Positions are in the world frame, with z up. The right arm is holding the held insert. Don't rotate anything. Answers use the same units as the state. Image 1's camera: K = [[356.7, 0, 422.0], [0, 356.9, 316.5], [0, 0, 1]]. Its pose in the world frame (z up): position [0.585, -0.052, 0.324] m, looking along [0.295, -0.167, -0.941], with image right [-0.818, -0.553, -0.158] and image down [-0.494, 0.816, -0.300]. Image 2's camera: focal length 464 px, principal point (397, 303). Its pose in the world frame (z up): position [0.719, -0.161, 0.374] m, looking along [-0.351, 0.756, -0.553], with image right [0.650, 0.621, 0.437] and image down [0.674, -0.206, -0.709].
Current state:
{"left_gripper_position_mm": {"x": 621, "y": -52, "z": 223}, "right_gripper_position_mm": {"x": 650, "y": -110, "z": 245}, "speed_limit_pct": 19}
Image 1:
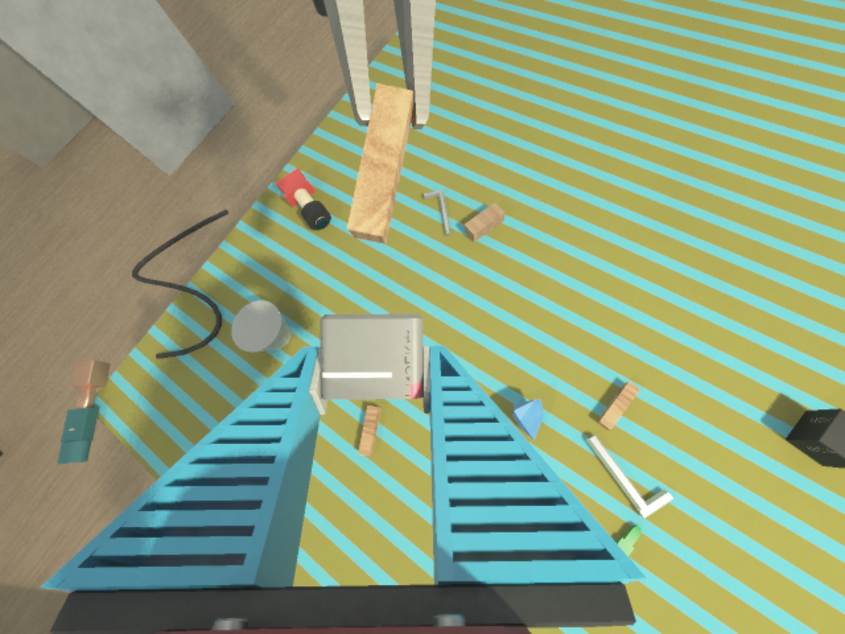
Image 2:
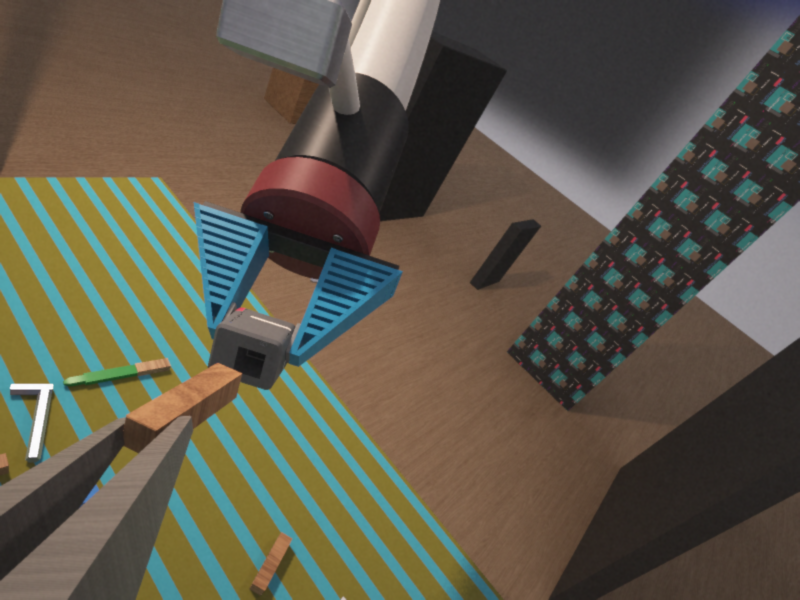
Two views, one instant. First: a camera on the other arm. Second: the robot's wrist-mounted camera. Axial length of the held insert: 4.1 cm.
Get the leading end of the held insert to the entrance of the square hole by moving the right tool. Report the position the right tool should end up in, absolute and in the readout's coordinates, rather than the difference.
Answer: {"x": 640, "y": -92, "z": 235}
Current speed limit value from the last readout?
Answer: 19%
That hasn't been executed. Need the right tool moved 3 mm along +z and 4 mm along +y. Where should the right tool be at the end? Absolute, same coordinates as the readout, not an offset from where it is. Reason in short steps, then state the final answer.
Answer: Now at {"x": 650, "y": -110, "z": 245}
Move by {"x": 0, "y": 4, "z": 3}
x: 650 + 0 = 650
y: -110 + 4 = -106
z: 245 + 3 = 248
=> {"x": 650, "y": -106, "z": 248}
